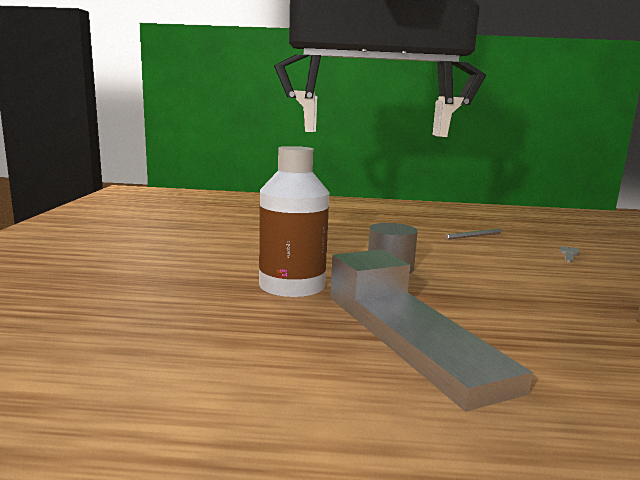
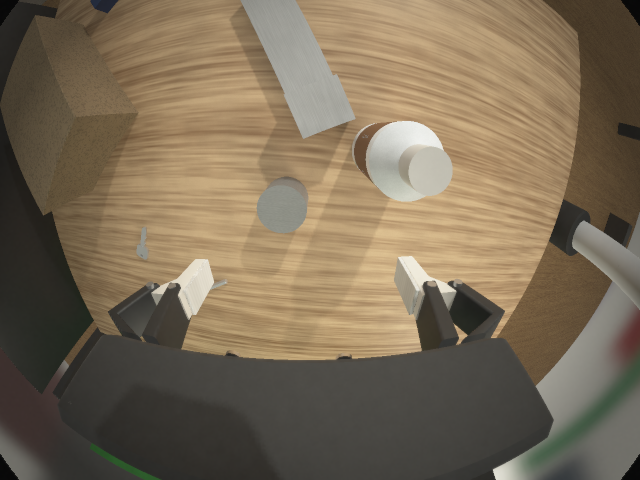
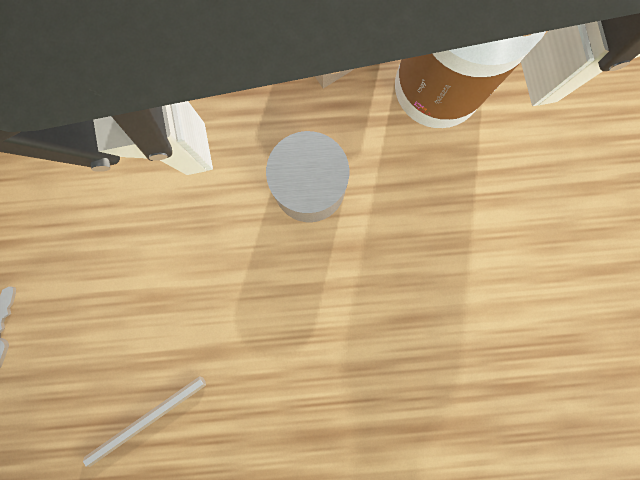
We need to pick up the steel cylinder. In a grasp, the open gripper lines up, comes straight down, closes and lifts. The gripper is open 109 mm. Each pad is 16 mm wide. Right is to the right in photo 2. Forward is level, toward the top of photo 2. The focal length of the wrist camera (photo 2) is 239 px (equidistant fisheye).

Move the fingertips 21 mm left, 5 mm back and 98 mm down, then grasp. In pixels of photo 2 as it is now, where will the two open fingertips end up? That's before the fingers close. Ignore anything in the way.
[230, 219] and [342, 217]

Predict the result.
It's held firmly, and lifts cleanly.
